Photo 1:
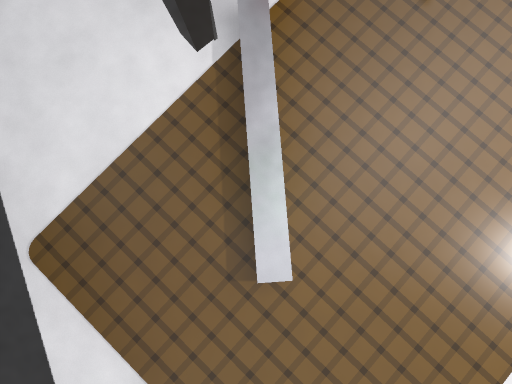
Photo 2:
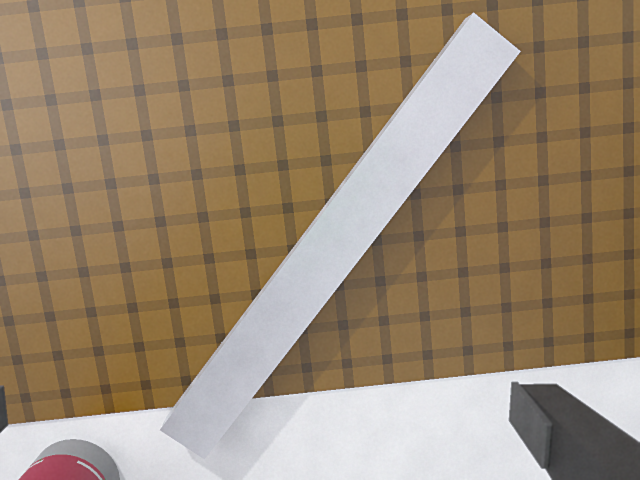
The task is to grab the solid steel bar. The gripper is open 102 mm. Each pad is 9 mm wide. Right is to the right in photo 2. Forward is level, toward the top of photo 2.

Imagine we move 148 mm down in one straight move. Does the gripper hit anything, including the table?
No.

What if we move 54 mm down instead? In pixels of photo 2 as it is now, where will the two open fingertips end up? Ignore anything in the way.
(102, 318) and (447, 316)
